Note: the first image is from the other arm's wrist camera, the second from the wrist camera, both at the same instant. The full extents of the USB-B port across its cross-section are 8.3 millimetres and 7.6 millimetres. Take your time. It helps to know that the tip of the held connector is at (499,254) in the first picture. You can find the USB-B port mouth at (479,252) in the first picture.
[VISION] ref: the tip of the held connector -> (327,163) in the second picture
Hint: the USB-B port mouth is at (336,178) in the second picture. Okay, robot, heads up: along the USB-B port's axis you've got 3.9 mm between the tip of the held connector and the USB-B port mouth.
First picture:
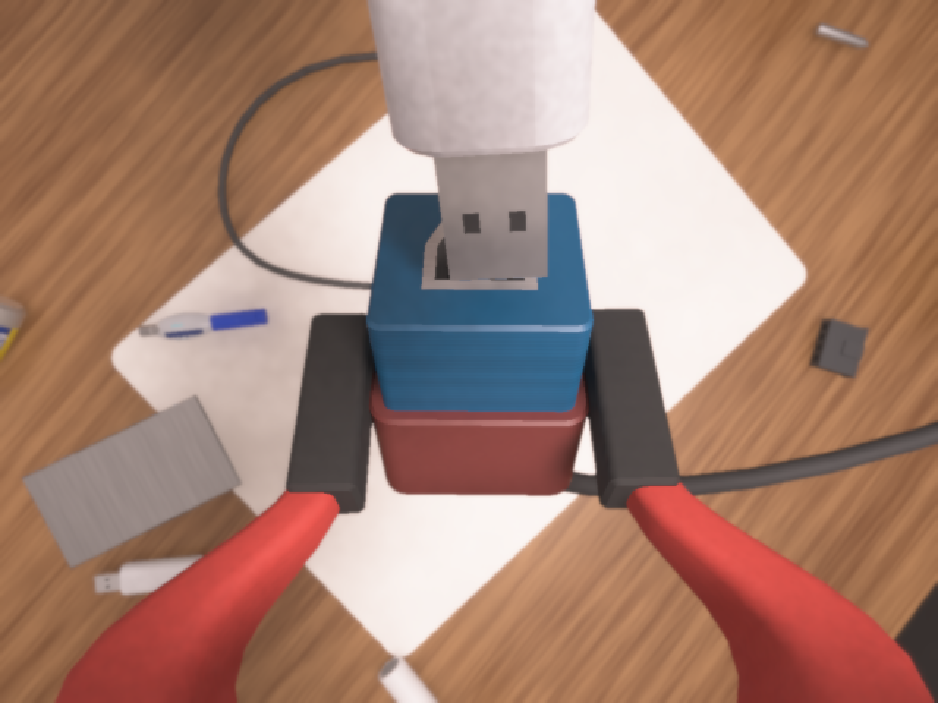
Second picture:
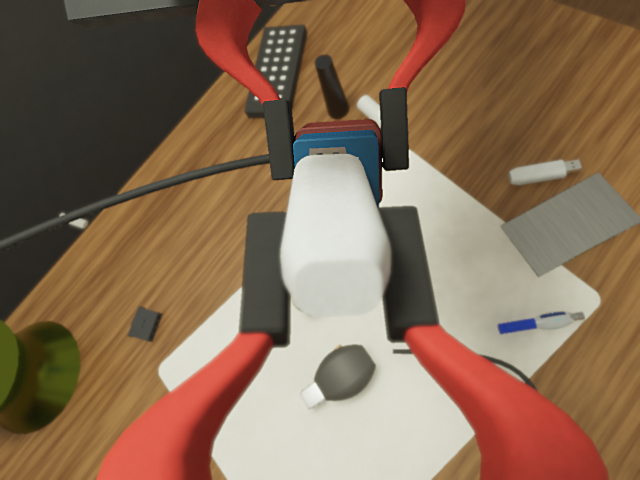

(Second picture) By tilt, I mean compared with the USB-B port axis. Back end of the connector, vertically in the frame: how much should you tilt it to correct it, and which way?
6°, up
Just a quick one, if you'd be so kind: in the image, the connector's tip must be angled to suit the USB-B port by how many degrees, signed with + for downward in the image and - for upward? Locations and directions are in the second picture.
+6°
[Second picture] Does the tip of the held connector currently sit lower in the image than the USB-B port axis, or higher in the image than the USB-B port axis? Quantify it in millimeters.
Higher, 4.4 mm
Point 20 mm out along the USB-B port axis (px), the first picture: (481,42)
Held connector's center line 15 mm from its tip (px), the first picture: (487,80)
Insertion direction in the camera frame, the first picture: [0.01, 0.63, 0.78]
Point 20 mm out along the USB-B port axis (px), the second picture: (332,200)
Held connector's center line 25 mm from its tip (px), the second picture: (331,202)
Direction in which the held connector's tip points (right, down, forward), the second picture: [-0.01, -0.44, 0.90]
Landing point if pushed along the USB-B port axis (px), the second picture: (328,160)
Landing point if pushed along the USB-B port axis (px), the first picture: (497,285)
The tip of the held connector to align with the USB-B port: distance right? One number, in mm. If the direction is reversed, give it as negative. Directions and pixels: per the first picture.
-1.8
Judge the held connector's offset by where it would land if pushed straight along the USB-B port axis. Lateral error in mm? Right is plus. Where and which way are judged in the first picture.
1.8 mm
